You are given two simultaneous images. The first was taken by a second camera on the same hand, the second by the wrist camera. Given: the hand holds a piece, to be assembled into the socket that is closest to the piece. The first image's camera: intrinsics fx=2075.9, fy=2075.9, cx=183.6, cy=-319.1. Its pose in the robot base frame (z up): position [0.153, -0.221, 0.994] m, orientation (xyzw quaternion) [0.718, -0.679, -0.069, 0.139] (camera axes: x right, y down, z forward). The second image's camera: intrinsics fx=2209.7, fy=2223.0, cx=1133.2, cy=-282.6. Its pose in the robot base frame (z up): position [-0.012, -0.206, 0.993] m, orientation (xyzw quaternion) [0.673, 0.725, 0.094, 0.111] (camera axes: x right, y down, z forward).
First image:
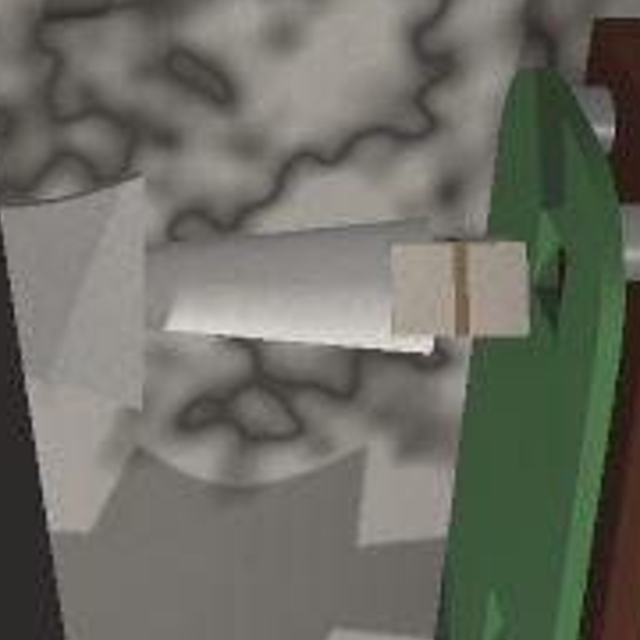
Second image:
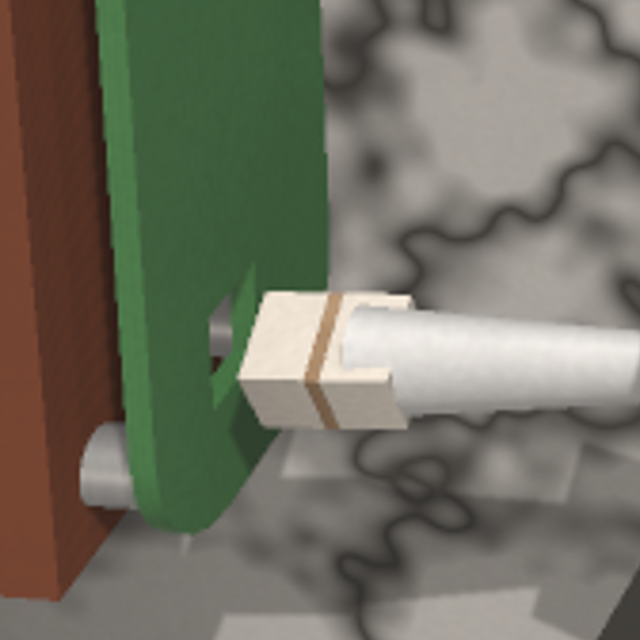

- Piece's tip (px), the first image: (518, 284)
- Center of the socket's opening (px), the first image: (549, 271)
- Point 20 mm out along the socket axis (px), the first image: (271, 268)
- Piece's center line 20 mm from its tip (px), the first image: (235, 286)
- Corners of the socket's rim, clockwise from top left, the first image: (542, 206), (567, 257), (555, 339), (532, 285)
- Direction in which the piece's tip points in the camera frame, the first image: [1.00, 0.01, 0.06]
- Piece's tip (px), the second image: (262, 359)
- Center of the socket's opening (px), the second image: (233, 335)
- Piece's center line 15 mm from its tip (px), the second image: (494, 364)
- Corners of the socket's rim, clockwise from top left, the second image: (252, 264), (256, 351), (214, 408), (209, 318)
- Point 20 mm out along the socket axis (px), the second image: (536, 360)
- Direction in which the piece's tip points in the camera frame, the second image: [-1.00, -0.02, -0.01]
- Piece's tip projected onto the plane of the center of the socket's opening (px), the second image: (220, 355)
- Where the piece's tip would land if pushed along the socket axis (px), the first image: (556, 284)
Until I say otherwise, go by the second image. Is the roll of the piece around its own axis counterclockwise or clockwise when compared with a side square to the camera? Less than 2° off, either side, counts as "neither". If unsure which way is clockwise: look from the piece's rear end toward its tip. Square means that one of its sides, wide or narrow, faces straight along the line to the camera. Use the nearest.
Clockwise
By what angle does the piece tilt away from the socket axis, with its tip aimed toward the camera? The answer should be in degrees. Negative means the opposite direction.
1
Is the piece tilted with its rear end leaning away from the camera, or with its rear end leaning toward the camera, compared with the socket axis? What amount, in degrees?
1° away
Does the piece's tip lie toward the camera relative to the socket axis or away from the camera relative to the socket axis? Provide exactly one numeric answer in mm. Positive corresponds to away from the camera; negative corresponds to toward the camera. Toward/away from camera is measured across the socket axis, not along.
-1.5
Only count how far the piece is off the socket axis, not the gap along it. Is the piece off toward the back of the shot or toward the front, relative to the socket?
Toward the front
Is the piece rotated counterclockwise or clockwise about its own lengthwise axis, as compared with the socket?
Counterclockwise
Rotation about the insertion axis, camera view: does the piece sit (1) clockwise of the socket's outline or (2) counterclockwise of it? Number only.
2
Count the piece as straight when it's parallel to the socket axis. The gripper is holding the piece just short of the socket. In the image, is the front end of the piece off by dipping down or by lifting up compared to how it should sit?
down
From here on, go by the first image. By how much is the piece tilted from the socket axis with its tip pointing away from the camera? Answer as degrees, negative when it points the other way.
-3
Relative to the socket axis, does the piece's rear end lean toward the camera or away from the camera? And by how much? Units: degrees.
3° away
